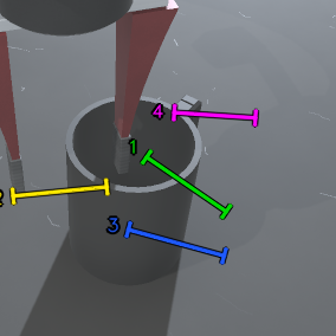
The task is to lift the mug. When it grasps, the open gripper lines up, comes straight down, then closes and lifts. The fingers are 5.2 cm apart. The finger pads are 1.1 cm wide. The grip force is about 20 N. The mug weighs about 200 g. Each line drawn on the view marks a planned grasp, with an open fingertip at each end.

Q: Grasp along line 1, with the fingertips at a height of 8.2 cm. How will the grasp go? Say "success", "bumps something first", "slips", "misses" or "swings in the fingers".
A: success
